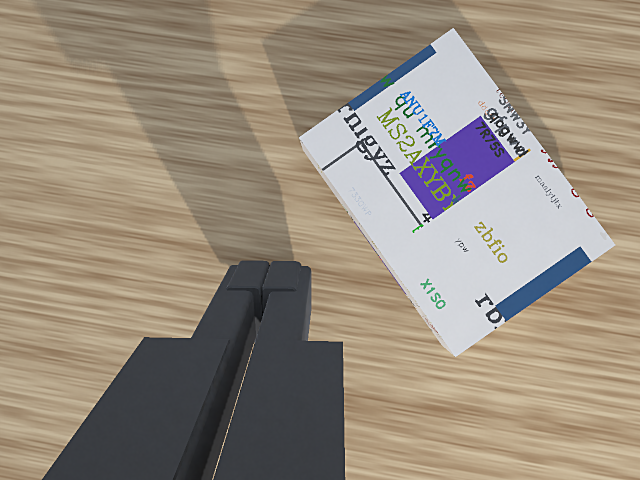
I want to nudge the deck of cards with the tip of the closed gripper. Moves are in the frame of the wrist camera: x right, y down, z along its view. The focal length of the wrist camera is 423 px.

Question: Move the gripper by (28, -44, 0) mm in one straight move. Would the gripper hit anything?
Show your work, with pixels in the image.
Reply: Path of the gripper's tip: (271, 286) to (345, 169)
Height above the table: 11 mm to 11 mm
After 27 mm, a finger hits the deck of cards at (348, 206).
Answer: Yes
